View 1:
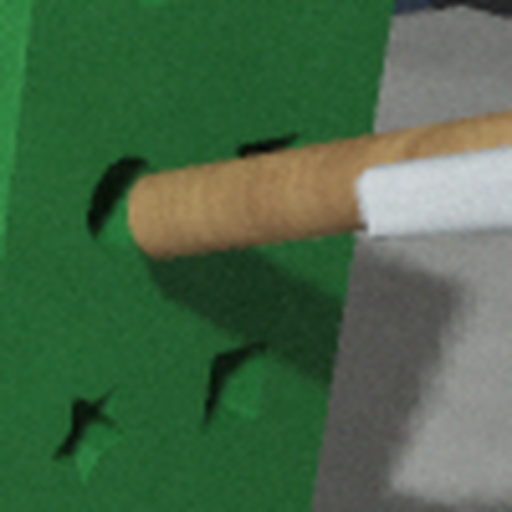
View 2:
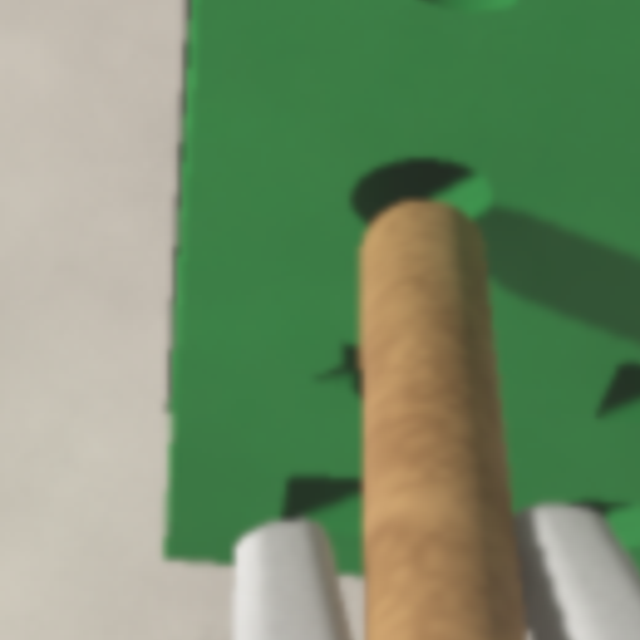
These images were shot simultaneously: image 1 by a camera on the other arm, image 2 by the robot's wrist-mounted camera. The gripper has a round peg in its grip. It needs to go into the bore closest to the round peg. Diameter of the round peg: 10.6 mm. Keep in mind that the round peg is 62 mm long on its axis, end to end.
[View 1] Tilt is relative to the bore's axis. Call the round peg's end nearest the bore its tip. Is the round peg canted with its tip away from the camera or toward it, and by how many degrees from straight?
Tip away from the camera, 12°
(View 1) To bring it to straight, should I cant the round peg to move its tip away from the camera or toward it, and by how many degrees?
Tip toward the camera, 12°
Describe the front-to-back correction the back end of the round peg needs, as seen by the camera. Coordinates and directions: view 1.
Leaning away from the camera
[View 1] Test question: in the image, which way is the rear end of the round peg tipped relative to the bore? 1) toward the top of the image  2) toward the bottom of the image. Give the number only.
1
